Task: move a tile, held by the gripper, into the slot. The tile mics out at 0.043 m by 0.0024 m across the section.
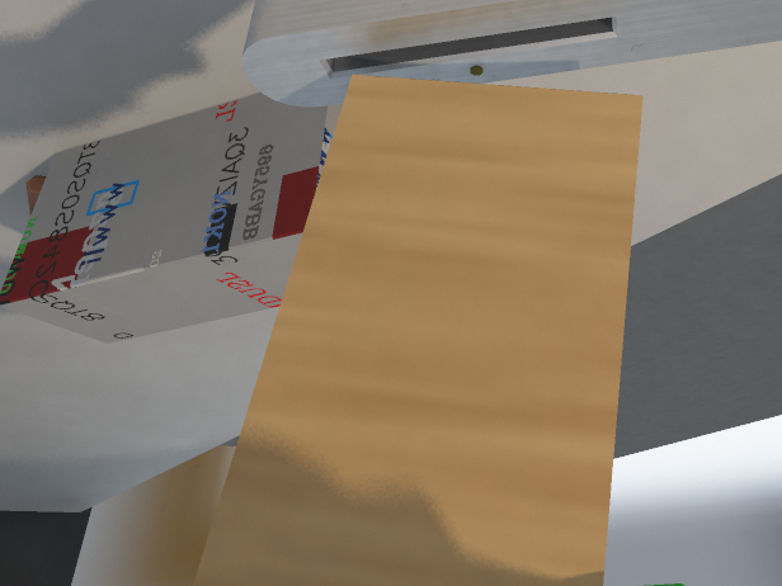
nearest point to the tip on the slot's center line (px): (469, 85)
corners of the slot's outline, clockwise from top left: (324, 62), (612, 20), (613, 34), (332, 75)

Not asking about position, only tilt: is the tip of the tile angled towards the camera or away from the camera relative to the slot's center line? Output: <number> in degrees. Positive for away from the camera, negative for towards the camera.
-8

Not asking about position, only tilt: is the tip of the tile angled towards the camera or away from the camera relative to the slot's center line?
towards
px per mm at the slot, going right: 6.7

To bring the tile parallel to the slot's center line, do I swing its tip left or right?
left

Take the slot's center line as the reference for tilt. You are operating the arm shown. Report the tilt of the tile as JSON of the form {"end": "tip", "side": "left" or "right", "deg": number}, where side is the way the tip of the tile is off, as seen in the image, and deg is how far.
{"end": "tip", "side": "right", "deg": 11}
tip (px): (495, 88)
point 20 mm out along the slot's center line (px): (469, 159)
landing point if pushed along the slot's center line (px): (494, 51)

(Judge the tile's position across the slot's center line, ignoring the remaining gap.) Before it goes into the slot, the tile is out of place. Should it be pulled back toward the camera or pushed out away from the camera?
Pulled back

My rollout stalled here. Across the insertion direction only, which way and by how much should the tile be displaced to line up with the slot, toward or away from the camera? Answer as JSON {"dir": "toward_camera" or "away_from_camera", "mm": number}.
{"dir": "toward_camera", "mm": 1}
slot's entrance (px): (469, 48)

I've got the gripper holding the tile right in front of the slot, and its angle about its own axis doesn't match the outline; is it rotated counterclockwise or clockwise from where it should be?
It's rotated 4° clockwise from where it should be.
